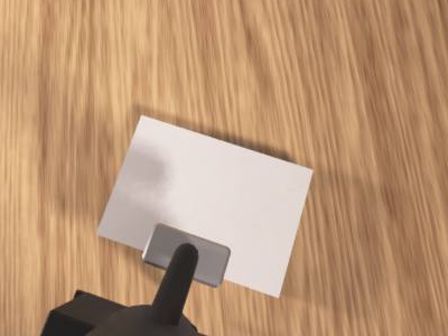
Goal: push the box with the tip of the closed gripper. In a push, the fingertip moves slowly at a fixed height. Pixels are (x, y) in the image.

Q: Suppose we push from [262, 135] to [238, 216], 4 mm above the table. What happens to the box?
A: It slides, and turns clockwise by about 25° (seen from above).

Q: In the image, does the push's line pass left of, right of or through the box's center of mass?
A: Right of it

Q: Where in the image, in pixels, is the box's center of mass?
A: [206, 203]

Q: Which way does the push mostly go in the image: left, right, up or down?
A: down
